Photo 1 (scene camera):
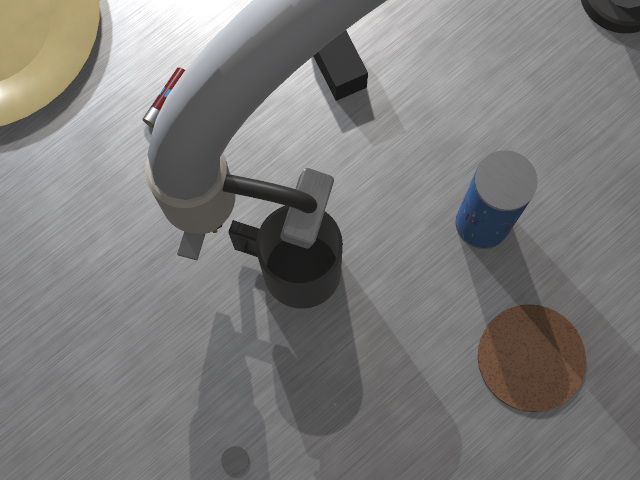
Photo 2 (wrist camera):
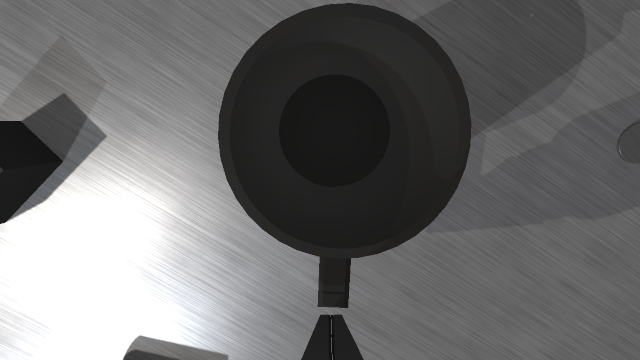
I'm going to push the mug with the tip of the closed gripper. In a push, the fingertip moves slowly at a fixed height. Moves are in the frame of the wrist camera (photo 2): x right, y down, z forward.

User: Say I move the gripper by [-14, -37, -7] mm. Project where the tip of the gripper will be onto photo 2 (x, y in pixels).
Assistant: [299, 249]

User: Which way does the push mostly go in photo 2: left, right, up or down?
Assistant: up

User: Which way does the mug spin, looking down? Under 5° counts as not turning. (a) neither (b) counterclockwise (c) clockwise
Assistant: c

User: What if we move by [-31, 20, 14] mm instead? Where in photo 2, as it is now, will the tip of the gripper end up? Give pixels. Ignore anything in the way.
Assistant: [269, 349]

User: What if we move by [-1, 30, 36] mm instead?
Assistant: [327, 344]
